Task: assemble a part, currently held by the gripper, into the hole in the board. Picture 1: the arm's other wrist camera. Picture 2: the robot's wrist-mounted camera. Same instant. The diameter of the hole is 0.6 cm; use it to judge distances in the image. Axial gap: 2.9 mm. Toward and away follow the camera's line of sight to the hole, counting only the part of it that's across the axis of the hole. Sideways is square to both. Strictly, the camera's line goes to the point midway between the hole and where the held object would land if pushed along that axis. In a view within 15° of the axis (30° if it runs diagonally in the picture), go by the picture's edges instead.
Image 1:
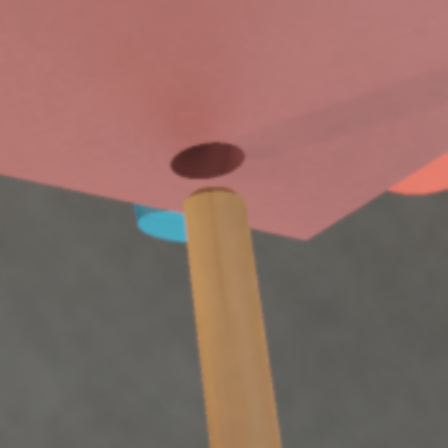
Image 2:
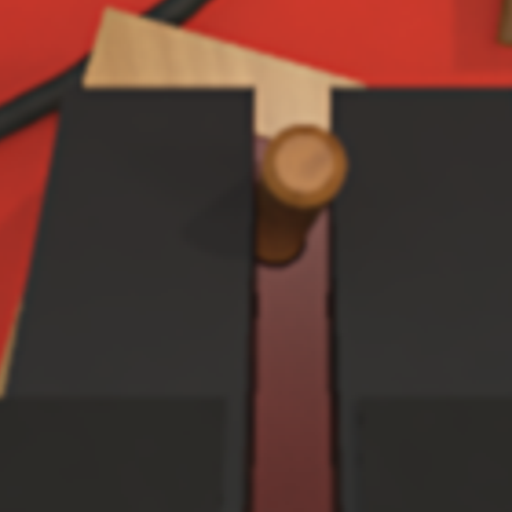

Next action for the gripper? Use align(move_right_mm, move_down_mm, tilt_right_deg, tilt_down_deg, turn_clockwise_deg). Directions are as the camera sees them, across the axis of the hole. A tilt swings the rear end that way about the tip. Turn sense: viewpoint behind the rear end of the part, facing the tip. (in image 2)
align(-0.1, 0.2, -2, 7, 0)
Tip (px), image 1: (212, 194)
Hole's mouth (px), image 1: (207, 161)
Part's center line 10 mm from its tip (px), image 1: (228, 316)
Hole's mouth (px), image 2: (275, 236)
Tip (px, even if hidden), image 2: (275, 236)
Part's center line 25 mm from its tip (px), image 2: (284, 213)
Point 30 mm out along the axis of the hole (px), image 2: (271, 260)
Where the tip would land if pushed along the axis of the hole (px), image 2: (276, 234)
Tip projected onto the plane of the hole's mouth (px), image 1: (205, 162)

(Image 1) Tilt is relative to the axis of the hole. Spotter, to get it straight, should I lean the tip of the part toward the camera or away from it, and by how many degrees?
Away from the camera, 6°

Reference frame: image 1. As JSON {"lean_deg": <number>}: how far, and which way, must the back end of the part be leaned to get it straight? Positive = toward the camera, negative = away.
{"lean_deg": 6}
